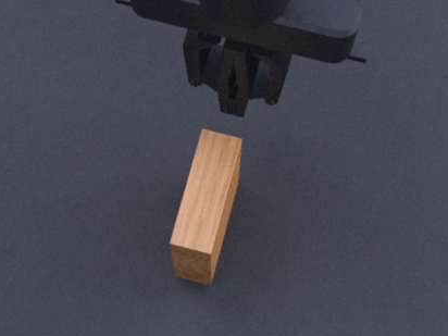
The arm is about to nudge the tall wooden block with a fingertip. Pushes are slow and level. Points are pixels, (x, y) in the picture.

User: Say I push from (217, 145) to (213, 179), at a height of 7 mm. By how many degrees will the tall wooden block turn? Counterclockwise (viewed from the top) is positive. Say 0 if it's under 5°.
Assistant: 0
